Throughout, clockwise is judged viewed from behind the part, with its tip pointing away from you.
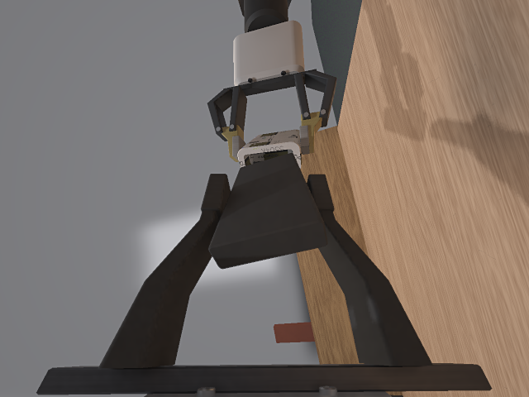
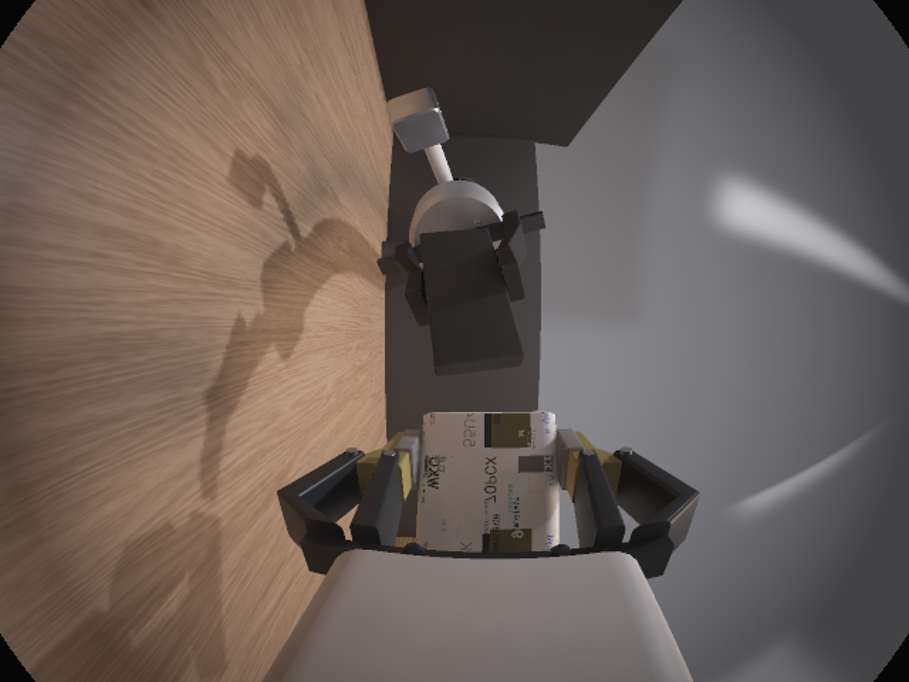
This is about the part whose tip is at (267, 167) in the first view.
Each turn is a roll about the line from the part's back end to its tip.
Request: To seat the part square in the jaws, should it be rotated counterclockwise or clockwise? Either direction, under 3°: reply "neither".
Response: clockwise
